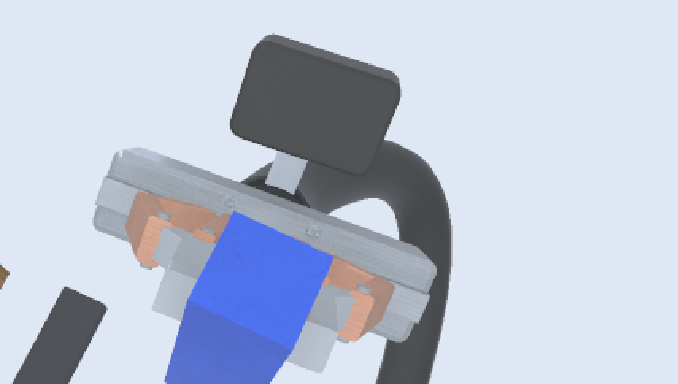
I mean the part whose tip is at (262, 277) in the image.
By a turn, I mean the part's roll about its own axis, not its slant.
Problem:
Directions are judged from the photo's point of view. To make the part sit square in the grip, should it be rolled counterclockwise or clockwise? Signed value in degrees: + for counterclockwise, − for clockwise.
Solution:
6

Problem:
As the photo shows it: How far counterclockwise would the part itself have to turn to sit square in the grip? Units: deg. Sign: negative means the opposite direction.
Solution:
6

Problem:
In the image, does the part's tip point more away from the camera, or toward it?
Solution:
Toward

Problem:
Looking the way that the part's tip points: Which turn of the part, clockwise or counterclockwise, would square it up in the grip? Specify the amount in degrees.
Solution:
Clockwise, 6°
